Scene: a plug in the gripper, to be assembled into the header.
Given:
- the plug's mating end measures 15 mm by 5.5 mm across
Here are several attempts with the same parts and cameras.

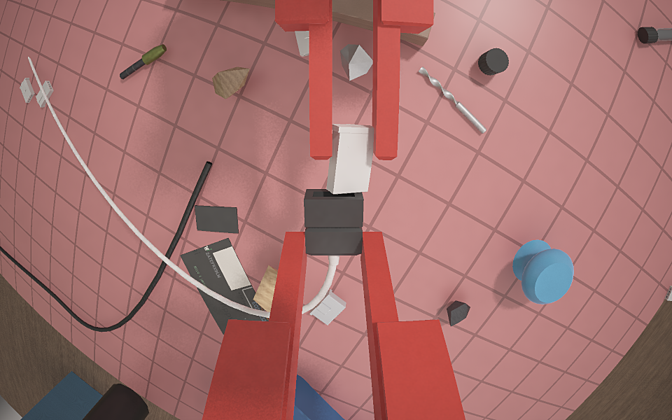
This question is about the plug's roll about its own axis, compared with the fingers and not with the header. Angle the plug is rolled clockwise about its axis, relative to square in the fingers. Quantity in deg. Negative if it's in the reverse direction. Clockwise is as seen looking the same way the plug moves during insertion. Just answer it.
-27
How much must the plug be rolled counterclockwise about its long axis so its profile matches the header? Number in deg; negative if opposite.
-27
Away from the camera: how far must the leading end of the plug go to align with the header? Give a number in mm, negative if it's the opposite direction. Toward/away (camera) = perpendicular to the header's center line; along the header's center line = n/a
-1.1

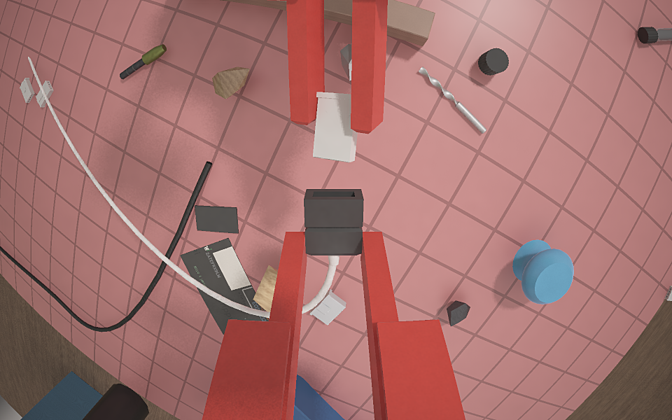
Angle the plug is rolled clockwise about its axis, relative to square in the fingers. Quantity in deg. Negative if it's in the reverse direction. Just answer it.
1
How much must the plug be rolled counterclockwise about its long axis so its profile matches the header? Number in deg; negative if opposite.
24
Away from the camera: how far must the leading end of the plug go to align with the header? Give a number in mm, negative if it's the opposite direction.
-4.5

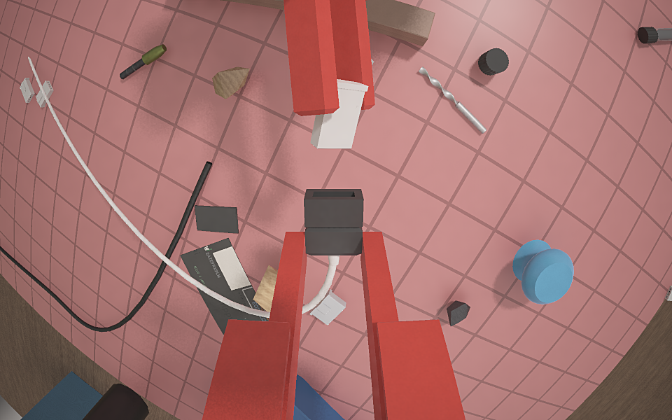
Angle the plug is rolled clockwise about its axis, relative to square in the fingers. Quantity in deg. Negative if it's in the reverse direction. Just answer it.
21
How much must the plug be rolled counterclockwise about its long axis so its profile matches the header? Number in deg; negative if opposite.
-32
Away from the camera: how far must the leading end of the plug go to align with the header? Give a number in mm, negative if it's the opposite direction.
-4.3

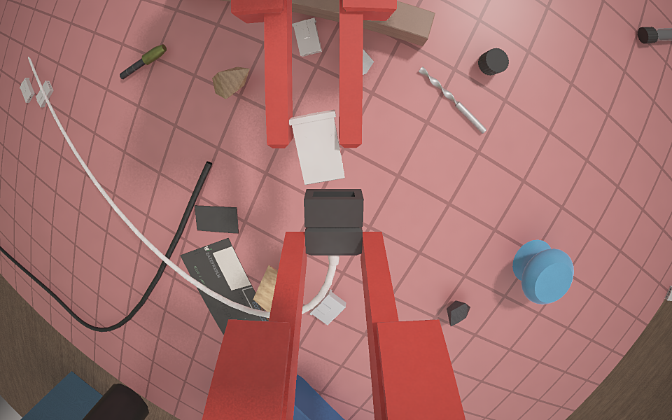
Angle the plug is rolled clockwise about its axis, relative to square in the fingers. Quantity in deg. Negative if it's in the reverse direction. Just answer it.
0
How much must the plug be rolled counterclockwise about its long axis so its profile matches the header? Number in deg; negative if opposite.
0
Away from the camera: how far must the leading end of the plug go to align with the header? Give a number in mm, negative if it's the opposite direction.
-1.0

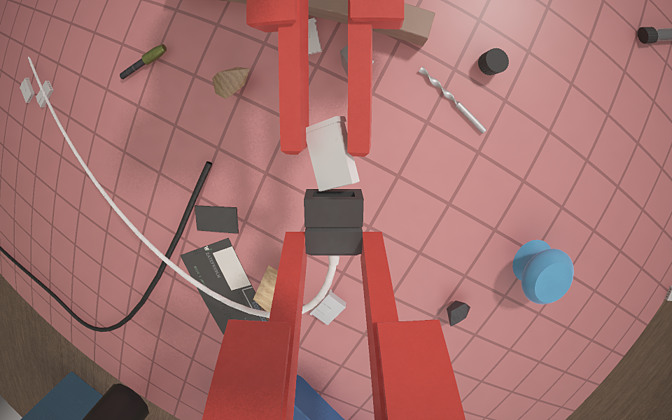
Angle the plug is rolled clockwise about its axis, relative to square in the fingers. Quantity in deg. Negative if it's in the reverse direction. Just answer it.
25
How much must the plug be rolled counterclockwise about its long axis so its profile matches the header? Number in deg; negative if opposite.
31
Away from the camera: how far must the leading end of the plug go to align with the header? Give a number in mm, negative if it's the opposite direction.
0.4

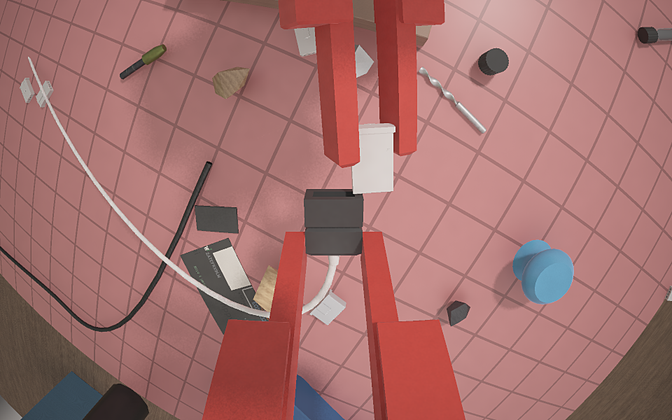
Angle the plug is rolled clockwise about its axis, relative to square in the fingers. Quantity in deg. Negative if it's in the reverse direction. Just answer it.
21
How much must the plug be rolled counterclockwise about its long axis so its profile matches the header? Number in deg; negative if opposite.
-2
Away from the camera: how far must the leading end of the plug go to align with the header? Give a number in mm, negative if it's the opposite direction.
-1.4
